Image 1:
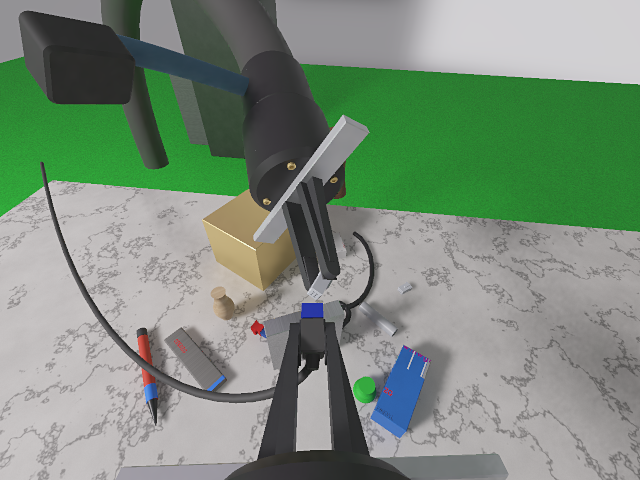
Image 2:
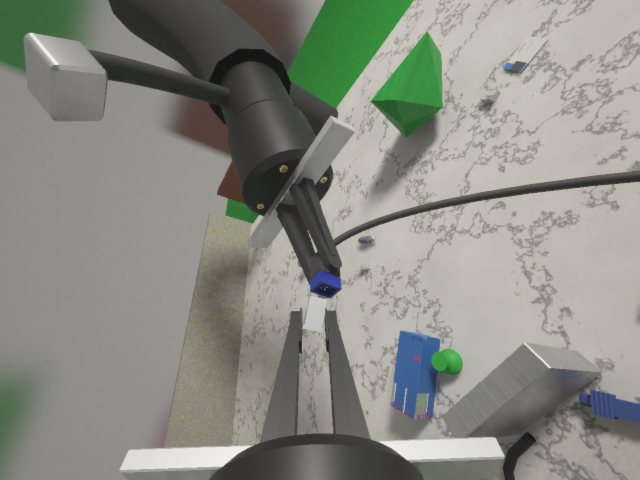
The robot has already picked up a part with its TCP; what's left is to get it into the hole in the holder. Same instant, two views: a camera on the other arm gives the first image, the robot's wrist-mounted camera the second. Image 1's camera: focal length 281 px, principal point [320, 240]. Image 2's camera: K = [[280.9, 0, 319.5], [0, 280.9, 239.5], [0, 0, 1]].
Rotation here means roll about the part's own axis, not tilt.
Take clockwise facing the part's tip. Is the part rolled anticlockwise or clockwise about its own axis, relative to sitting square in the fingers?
Anticlockwise
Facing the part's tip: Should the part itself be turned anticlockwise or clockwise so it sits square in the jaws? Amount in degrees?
9.1° clockwise
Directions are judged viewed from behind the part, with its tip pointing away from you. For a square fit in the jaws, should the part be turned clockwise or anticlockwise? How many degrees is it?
9.1° anticlockwise
